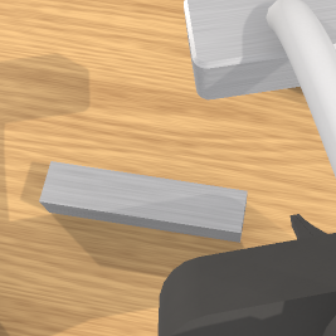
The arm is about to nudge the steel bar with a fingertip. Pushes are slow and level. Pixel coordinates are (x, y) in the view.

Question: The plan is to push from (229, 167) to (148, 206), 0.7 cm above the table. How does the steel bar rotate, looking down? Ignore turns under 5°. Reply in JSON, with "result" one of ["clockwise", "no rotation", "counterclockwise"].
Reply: {"result": "clockwise"}
